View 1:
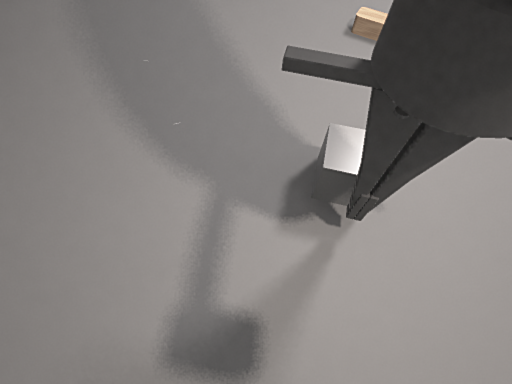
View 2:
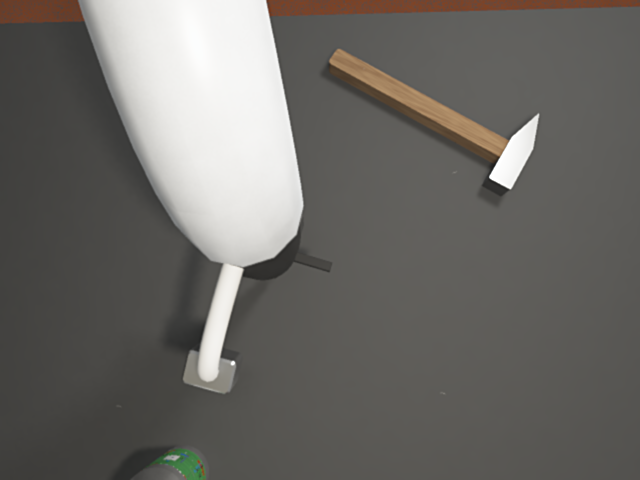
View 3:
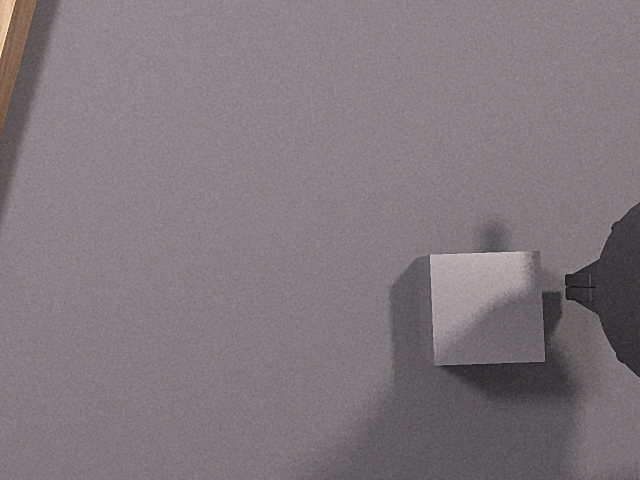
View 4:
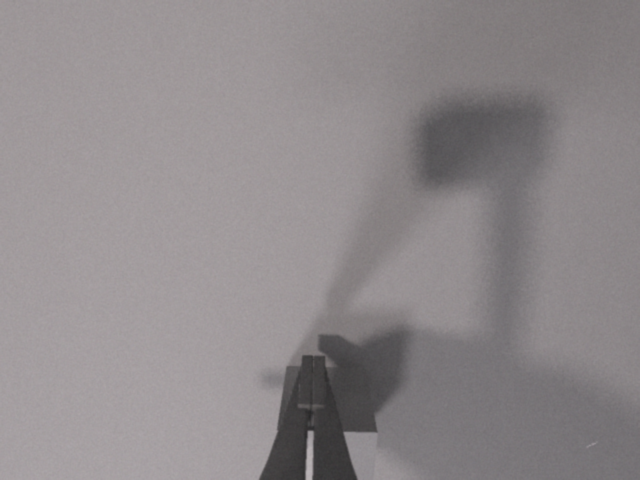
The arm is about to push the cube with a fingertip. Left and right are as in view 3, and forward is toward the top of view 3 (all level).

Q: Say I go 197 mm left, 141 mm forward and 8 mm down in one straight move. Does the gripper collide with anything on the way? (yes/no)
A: yes
